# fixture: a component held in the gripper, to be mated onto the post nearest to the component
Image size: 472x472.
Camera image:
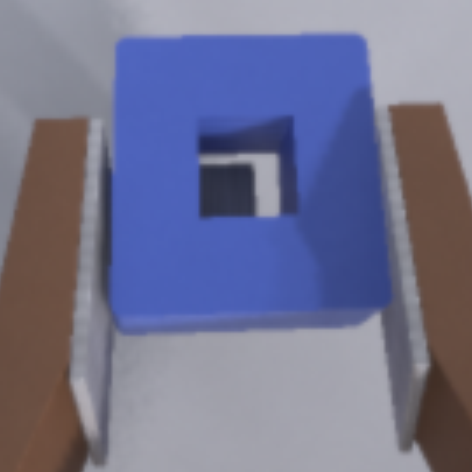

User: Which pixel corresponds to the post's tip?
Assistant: (220, 201)
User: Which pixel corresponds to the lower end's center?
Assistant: (236, 199)
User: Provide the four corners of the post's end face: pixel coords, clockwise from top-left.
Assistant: (182, 166), (253, 162), (258, 237), (185, 242)
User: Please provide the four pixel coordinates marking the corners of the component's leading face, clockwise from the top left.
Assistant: (118, 83), (343, 79), (365, 327), (114, 336)
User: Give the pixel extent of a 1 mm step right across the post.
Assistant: 9.2
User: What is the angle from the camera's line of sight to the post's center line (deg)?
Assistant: 11°
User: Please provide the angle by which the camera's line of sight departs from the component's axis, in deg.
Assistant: 12°
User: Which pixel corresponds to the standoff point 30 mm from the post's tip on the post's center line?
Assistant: (222, 127)
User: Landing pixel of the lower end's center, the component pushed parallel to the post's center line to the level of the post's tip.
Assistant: (236, 201)
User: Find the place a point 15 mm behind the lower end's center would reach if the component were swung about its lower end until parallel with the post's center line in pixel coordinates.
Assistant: (239, 166)
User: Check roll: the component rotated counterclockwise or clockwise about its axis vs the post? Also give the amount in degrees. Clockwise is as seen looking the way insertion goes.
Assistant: clockwise, 1°
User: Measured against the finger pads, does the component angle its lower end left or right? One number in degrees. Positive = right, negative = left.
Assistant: -5
